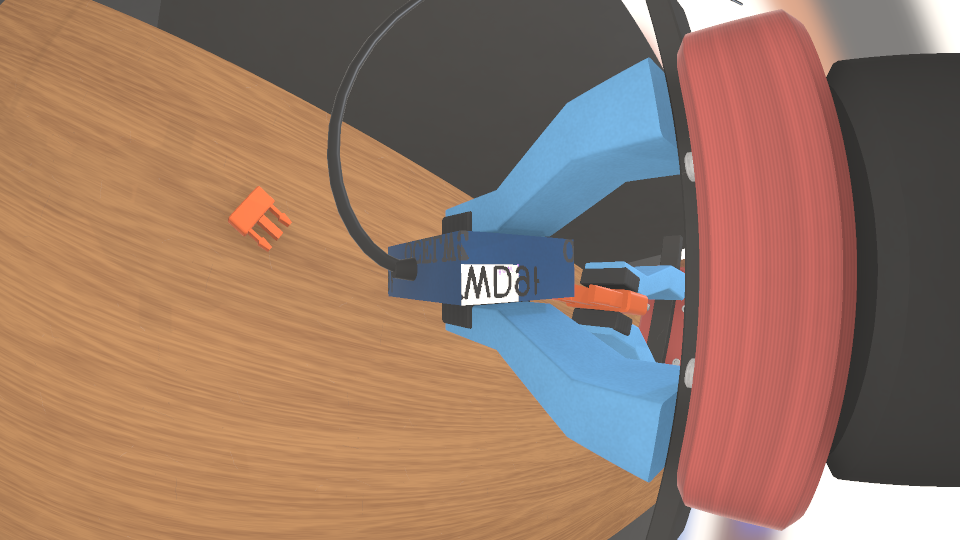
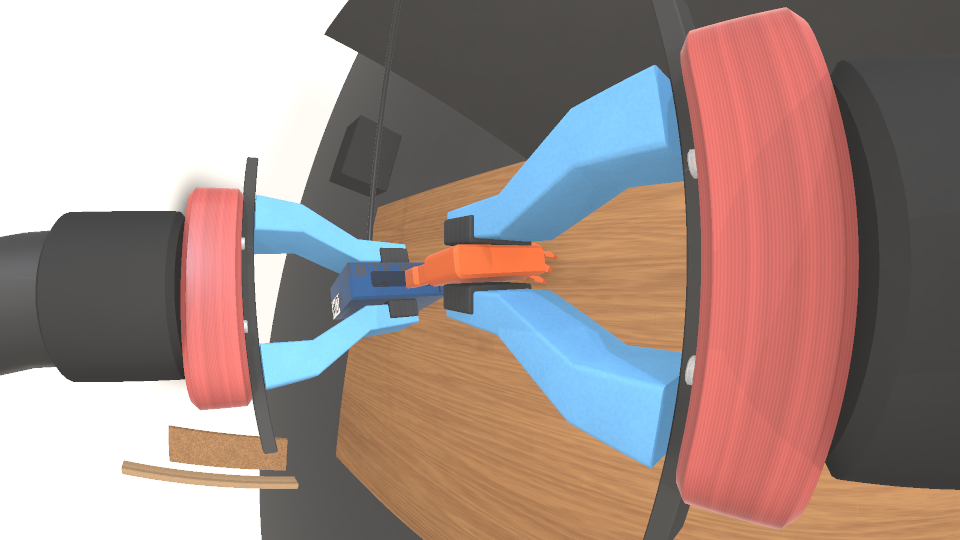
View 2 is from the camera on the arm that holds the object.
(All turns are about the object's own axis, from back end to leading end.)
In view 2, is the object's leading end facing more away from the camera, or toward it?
away
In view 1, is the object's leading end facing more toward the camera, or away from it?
toward
